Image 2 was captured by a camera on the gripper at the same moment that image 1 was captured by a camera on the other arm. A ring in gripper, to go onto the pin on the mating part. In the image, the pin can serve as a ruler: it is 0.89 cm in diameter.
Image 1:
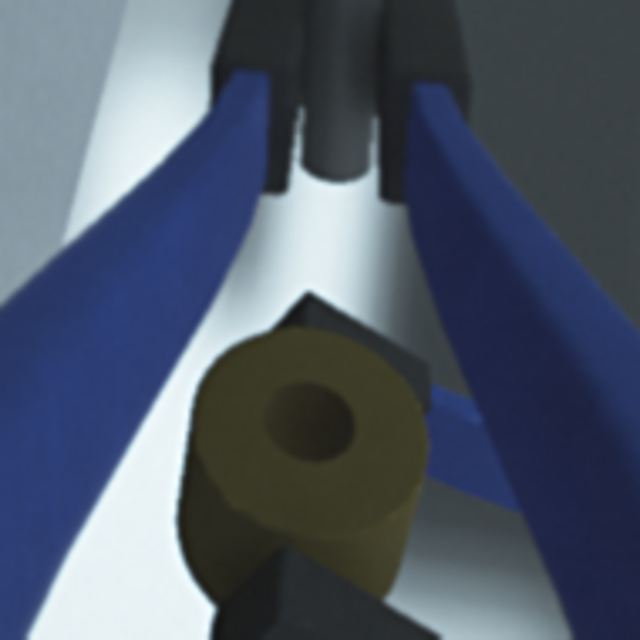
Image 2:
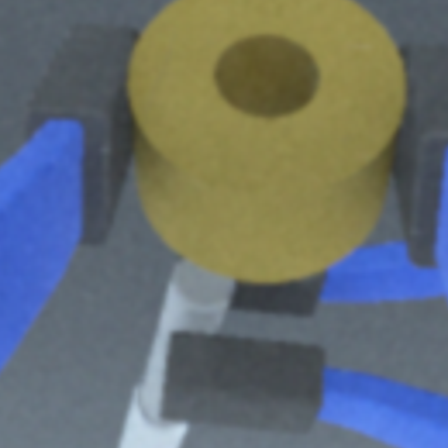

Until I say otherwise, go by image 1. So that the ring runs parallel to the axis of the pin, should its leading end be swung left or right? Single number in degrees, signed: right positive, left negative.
-6
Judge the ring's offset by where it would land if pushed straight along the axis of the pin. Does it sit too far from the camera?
No.
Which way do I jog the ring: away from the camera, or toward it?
away
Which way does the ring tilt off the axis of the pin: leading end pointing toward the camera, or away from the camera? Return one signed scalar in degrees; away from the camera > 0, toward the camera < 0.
-8
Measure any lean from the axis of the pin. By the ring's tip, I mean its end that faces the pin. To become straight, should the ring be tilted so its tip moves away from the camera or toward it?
It should be tilted so its tip moves away from the camera.
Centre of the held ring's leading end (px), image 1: [309, 420]
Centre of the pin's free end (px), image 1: [334, 168]
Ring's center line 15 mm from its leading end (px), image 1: [292, 505]
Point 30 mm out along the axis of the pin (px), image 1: [322, 383]
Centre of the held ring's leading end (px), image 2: [262, 166]
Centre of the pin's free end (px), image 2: [203, 279]
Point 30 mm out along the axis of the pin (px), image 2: [235, 184]
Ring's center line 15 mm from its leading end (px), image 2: [266, 88]
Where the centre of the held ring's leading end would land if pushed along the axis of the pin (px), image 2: [223, 273]
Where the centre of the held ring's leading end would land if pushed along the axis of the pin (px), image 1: [323, 179]
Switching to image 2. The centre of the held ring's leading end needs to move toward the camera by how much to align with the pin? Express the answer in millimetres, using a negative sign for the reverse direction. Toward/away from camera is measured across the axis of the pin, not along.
1.9
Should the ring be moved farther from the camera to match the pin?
No
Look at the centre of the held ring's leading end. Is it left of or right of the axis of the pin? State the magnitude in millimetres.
Right, 2.3 mm
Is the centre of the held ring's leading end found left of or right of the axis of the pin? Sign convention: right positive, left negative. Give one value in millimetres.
2.3
